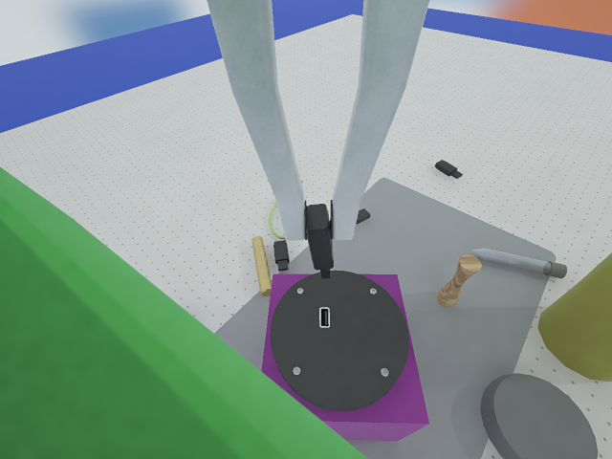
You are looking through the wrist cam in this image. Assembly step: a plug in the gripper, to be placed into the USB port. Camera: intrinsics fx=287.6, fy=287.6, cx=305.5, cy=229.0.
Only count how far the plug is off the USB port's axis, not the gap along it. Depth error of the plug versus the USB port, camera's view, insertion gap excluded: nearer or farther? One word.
farther
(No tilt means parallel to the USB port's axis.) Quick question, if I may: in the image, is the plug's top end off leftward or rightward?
It is off 6.3° leftward.
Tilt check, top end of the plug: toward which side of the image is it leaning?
Left
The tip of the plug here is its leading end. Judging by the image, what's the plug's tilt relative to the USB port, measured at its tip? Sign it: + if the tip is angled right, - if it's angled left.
6.3°
